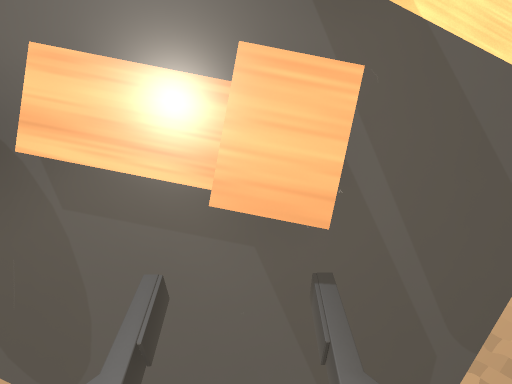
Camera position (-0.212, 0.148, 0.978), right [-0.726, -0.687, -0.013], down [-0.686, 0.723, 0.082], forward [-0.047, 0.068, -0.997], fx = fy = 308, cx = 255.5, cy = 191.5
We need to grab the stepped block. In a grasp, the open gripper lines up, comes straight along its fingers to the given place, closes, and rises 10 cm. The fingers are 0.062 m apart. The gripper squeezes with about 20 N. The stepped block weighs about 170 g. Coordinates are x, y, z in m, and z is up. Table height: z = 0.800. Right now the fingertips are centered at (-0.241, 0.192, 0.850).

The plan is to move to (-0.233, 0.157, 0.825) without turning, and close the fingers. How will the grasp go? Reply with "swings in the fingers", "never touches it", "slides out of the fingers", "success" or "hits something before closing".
slides out of the fingers

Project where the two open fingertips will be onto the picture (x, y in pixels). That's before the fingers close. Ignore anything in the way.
(215, 208) and (339, 206)

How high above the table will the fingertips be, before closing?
0.025 m
